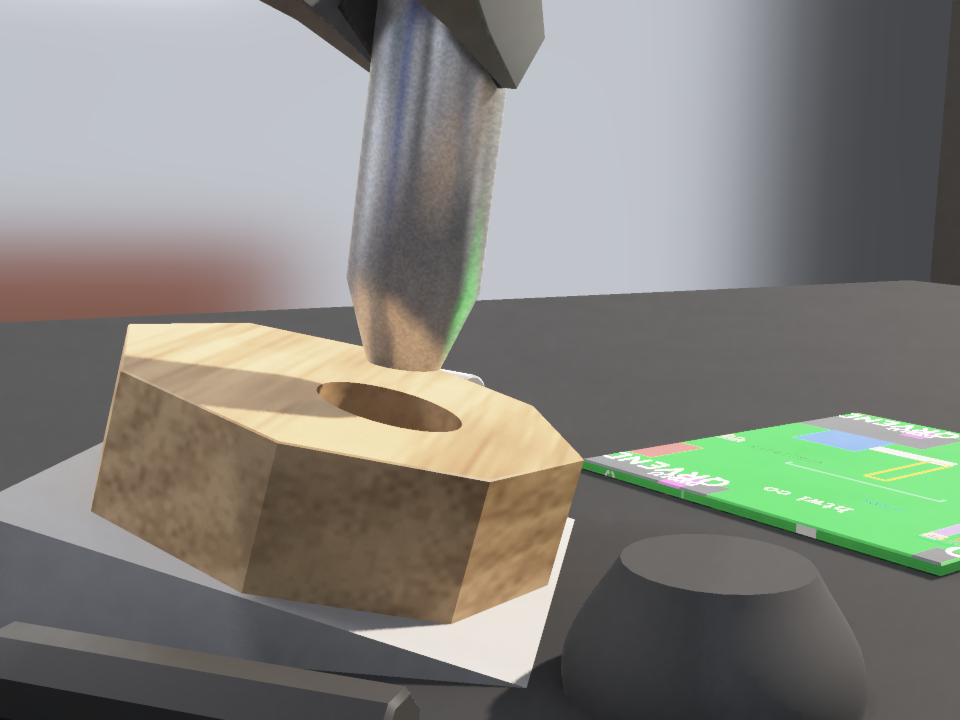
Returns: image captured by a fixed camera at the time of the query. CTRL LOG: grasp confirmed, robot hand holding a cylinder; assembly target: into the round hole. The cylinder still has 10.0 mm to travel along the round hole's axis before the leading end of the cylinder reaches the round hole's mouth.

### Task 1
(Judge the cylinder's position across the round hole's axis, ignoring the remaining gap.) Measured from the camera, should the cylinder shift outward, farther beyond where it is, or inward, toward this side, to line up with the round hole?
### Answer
Inward

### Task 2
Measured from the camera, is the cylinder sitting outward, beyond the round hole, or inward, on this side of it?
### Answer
Outward

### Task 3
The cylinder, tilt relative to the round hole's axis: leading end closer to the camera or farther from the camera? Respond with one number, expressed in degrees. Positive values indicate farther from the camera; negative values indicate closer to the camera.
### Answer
-1.5
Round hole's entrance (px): [389, 406]
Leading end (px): [403, 363]
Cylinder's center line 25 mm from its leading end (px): [416, 256]
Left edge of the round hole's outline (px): [317, 387]
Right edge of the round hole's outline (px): [462, 424]
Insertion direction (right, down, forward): [-0.26, 0.95, 0.19]
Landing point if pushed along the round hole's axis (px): [393, 404]
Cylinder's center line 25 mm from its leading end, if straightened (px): [430, 259]
